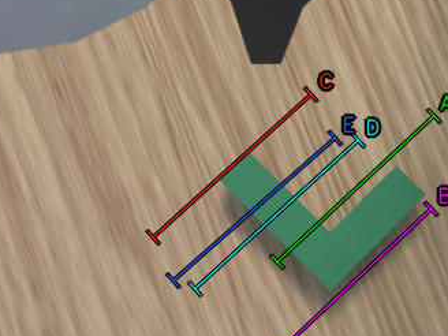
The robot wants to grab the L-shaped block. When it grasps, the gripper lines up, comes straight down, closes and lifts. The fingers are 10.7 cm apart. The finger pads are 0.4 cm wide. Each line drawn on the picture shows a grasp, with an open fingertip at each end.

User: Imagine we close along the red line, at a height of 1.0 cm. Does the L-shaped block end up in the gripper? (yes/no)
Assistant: no
